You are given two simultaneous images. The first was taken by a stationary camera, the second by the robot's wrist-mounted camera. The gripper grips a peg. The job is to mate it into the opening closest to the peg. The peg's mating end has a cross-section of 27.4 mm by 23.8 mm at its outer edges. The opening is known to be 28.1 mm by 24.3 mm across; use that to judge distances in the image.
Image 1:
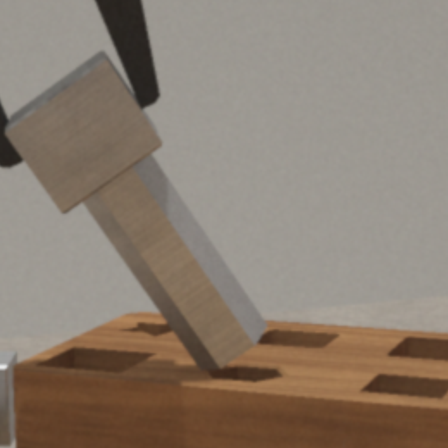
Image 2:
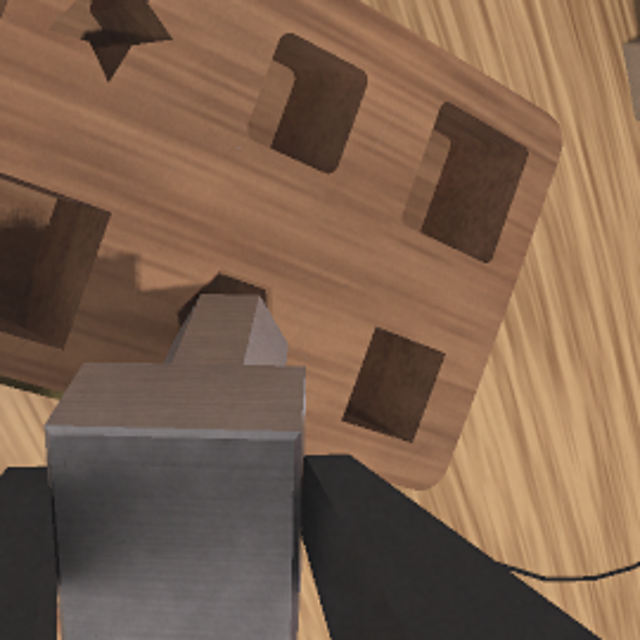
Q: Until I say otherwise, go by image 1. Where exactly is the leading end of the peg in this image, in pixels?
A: [234, 347]

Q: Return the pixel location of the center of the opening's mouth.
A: [246, 372]

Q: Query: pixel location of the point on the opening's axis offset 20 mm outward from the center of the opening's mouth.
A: [246, 314]

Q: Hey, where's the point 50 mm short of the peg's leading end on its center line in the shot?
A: [151, 228]

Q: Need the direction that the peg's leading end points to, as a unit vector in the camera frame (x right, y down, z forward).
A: [0.57, 0.77, 0.30]

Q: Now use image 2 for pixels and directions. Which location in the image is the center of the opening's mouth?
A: [228, 328]

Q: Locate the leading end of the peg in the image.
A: [230, 343]

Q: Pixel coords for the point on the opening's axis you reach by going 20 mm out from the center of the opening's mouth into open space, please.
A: [270, 345]

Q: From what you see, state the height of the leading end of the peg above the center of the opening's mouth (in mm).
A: 9 mm

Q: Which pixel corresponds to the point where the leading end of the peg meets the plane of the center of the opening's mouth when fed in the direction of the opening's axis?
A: [212, 335]

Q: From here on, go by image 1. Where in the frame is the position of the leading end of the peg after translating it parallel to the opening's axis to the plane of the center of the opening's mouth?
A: [233, 372]

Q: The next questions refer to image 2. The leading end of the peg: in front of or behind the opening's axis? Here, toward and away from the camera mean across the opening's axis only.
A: In front

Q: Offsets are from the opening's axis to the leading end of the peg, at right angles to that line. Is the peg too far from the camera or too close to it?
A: Too close to the camera, by 3 mm.

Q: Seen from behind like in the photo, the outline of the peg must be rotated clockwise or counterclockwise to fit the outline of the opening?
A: clockwise

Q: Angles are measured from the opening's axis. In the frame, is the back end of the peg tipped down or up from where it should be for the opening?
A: down

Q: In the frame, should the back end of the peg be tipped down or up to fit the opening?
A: up

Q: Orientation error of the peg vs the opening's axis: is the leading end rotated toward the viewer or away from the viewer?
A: Away
